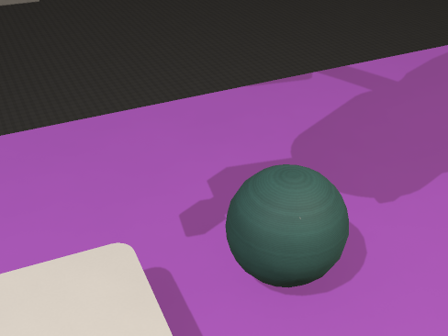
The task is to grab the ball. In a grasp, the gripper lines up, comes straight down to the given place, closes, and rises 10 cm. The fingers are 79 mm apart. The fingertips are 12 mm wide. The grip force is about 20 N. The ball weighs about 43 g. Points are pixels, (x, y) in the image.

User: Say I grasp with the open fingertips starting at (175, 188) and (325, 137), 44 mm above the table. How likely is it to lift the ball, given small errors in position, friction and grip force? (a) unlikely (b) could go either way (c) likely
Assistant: a
